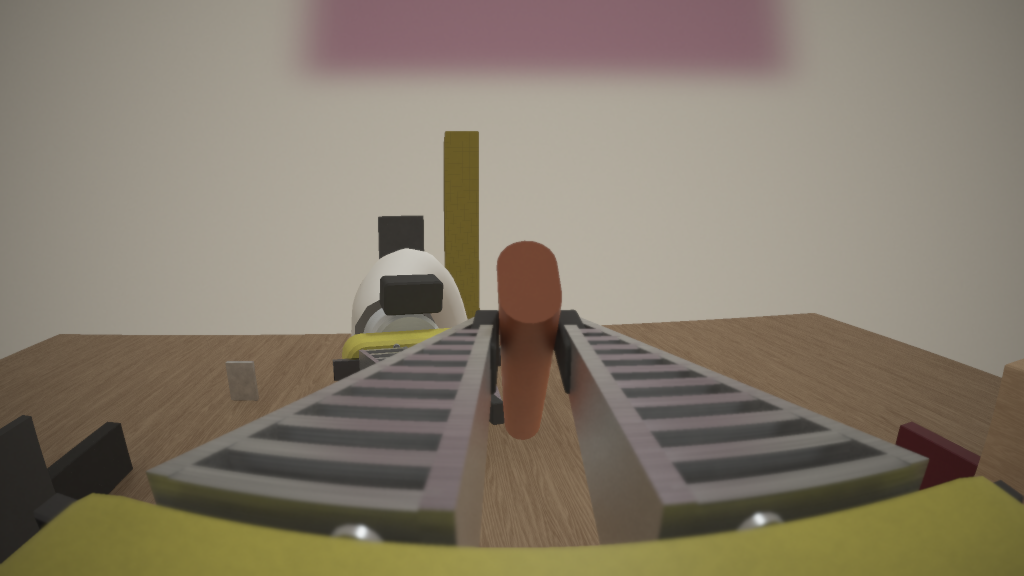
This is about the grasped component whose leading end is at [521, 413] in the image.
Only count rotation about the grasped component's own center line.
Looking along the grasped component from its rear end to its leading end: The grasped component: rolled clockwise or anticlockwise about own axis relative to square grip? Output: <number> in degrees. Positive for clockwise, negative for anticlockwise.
-5
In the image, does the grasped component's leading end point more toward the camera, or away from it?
Away
